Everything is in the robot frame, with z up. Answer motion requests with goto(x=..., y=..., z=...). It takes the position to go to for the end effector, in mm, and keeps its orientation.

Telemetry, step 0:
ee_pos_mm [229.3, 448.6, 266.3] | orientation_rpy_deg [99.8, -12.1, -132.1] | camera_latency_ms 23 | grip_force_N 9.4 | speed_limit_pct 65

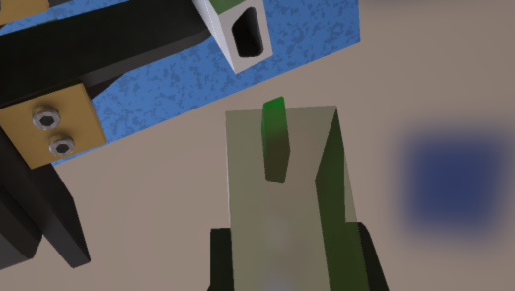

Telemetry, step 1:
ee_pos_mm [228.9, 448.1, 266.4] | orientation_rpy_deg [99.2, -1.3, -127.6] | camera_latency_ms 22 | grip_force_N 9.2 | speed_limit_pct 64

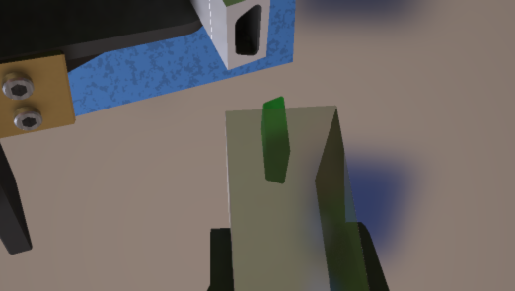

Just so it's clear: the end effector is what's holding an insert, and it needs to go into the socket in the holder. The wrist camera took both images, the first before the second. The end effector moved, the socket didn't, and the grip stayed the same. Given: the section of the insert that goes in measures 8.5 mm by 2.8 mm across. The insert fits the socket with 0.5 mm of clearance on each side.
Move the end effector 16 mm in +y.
goto(x=228.9, y=464.1, z=266.4)
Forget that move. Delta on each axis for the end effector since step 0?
[-0.4, -0.5, 0.1]
